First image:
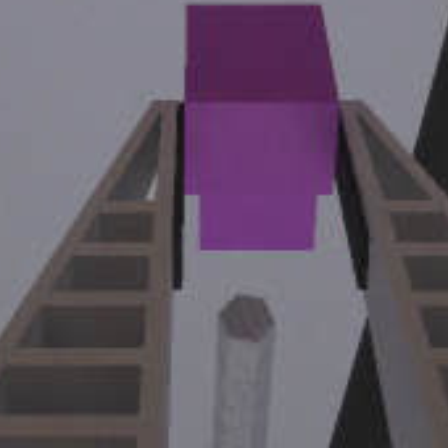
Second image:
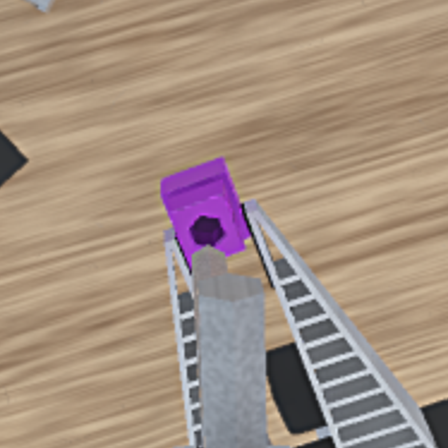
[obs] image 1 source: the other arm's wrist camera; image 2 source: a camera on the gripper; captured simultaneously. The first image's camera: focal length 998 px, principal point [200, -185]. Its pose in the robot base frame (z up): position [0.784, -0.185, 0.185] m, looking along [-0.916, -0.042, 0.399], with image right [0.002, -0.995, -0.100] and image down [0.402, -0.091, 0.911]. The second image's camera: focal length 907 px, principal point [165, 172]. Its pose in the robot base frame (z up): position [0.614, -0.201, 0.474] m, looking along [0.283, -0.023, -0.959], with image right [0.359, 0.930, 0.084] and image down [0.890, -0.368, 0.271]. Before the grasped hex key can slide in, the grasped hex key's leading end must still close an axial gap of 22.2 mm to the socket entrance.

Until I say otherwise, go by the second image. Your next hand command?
Roll the grasped hex key 18° counterclockwise, as seen from its tail end. Shift the grasped hex key 1.7 mm to the far side. Then push it straight in.

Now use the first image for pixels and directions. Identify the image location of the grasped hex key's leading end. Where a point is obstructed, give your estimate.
[246, 315]

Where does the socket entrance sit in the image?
[253, 203]

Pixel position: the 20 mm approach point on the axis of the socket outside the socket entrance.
[249, 314]

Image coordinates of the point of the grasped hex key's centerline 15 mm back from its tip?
[242, 386]

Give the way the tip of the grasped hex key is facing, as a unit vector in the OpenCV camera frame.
[0.02, -0.90, -0.44]

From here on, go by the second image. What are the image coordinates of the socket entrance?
[207, 232]

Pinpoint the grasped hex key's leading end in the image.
[208, 262]

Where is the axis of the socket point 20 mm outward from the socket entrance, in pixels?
[209, 265]

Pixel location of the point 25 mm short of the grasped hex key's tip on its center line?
[213, 312]

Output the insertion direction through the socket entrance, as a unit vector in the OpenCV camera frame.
[0.02, -0.29, 0.96]

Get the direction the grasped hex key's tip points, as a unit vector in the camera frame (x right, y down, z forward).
[0.01, -0.26, 0.96]

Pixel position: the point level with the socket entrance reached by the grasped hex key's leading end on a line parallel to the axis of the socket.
[205, 225]

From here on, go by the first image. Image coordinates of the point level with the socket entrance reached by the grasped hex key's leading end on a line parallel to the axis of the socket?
[250, 193]
